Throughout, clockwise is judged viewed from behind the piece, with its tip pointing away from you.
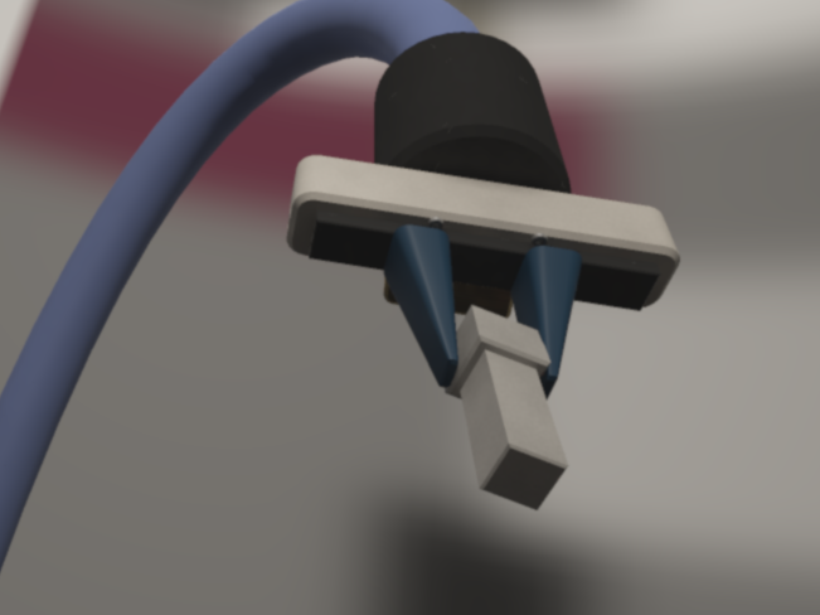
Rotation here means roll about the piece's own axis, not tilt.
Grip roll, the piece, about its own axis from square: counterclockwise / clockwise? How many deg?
13° counterclockwise

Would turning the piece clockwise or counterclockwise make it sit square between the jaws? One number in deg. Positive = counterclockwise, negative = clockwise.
-13
